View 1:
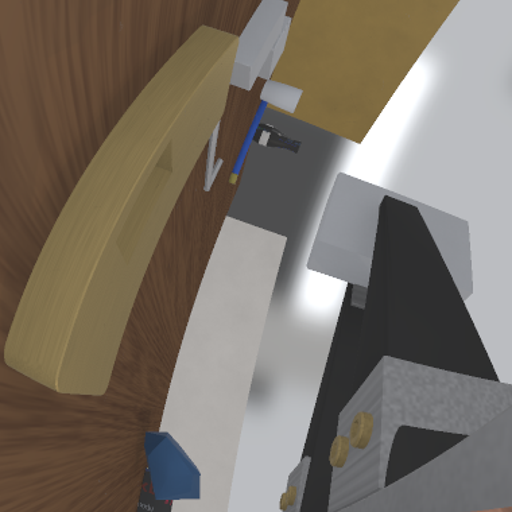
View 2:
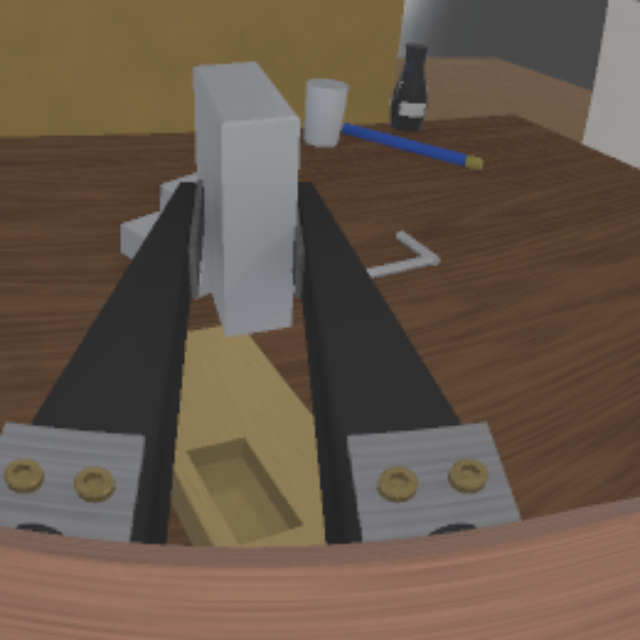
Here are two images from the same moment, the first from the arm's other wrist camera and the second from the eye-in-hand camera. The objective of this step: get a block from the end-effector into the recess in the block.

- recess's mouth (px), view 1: (147, 201)
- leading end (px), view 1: (322, 217)
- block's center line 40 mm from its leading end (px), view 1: (439, 258)
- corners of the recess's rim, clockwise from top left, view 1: (171, 138), (172, 172), (127, 266), (115, 241)
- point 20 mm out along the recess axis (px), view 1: (212, 225)
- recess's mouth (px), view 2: (241, 487)
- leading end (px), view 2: (242, 289)
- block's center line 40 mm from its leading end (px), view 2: (241, 128)
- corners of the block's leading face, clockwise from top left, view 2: (202, 256), (253, 249), (287, 327), (227, 336)
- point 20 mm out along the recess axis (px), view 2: (249, 433)
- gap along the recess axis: 0.0496 m
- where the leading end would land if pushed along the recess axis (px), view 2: (225, 442)
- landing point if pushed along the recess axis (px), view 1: (171, 162)
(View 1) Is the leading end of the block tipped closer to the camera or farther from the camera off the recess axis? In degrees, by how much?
farther, 8°
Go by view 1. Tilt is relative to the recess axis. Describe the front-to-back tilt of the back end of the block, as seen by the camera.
Leaning toward the camera
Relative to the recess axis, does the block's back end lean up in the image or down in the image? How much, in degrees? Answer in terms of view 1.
0°
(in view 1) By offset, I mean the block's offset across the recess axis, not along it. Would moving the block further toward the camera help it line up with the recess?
Yes
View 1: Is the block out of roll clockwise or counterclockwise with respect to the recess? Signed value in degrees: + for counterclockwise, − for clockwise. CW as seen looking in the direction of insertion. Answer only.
-11
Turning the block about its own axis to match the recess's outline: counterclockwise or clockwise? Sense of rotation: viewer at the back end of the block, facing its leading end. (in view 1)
counterclockwise
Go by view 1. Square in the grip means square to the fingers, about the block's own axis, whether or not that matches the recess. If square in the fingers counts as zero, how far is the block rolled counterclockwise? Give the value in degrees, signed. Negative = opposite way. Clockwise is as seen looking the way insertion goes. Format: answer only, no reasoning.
+13
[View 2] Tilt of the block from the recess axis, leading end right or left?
right
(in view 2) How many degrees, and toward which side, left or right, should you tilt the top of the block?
5 degrees, right
